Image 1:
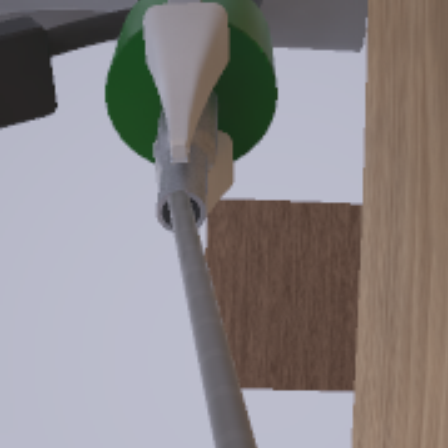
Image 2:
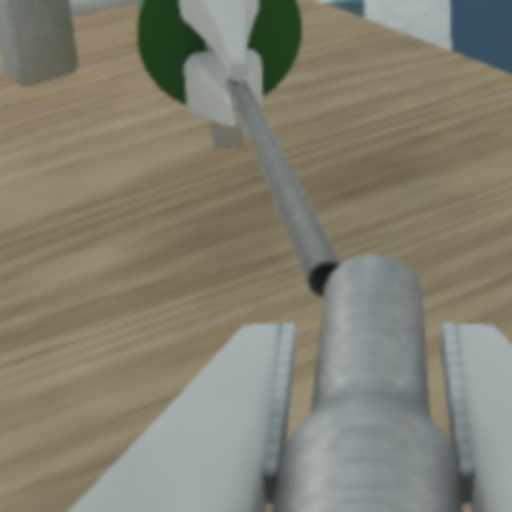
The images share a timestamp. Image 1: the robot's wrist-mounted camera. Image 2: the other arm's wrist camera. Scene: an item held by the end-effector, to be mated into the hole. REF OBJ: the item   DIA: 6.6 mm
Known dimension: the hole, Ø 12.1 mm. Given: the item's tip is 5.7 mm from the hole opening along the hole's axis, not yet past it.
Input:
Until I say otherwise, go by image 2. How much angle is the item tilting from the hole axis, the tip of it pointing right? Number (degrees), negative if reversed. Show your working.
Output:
Tip at [327, 279]
50 mm back along its center line: [284, 186]
If it were straight, that would be at [340, 157]
The difference has a component of 54.8 px left
At about 4.66 px/mm, that's 54.8 / 4.66 = 11.8 mm
Its back end leans asin(11.8 / 50) = 14° that way, so its tip points right
So: 14
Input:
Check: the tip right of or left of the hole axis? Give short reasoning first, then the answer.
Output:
Tip at [327, 279], hole at [373, 298]
Gap along the axis ≈ 5.7 mm
Pushed straight in, it lands at [324, 297]
Its miss has a component of 48.2 px left
Scale that way ≈ 6.35 px/mm
Offset = 48.2 / 6.35 = 7.6 mm
So: left
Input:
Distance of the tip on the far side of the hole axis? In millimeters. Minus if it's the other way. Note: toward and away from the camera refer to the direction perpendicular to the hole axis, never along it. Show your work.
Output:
Image 2: tip at [327, 279], hole at [373, 298]
Image 1: tip at [178, 200], hole at [181, 212]
Let g be the gap along the axis, d the offset away from image 2's camera, and s the offset to the right in image 2
s ≈ -7.6 mm
In image 2 it looks 2.9 mm out along the axis: 0.54 g - 0.84 d - 0.04 s = 2.9
In image 1 it looks -1.0 mm across the axis (right is positive): 0.98 d + 0.2 s = -1.0
Solving: g = 5.6 mm, d = 0.5 mm
So: 0.5
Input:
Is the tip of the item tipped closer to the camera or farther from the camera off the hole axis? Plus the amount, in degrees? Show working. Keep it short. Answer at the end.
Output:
Tip at [327, 279]
50 mm back along its center line: [284, 186]
If it were straight, that would be at [340, 157]
The difference has a component of 29.5 px farther from the camera
At about 4.25 px/mm, that's 29.5 / 4.25 = 6.9 mm
Its back end leans asin(6.9 / 50) = 8° that way, so its tip points closer to the camera
So: closer, 8°
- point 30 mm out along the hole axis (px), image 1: [176, 268]
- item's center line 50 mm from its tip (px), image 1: [191, 257]
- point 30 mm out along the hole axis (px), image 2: [375, 211]
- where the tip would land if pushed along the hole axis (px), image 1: [179, 191]
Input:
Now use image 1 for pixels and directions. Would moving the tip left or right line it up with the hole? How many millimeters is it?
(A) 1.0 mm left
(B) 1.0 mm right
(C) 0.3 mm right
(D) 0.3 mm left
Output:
B
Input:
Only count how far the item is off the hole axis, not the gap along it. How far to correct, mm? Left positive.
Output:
-1.0 mm
